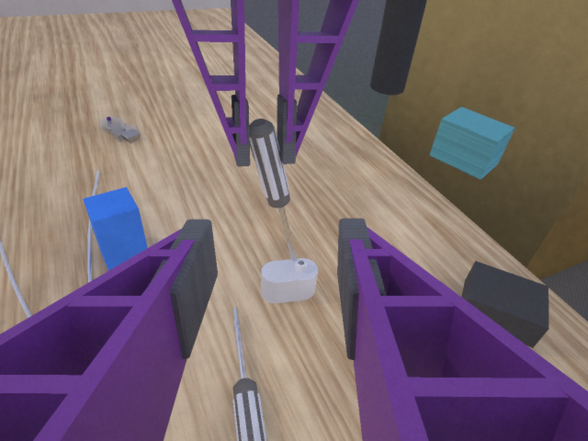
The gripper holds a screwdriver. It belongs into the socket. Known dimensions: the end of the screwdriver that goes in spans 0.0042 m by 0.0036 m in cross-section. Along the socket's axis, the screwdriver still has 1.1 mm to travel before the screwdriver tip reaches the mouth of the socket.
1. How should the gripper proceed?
Swing the screwdriver's back end 14 degrees right and 4 degrees away from the camera, pivoting on its lower end. Turn it 10 degrees clockwise, as seen from its back end. Shift the screwdriver 4.7 mm right and 1.2 mm towards the camera. Then push it straight in.
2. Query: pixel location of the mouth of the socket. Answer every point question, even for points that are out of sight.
(301, 262)
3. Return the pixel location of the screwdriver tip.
(294, 259)
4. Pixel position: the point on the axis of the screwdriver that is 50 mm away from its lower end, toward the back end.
(281, 208)
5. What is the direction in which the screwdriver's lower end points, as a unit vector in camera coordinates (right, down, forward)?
[0.17, 0.71, 0.68]
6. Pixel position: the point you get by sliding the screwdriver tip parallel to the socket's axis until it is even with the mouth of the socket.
(294, 260)
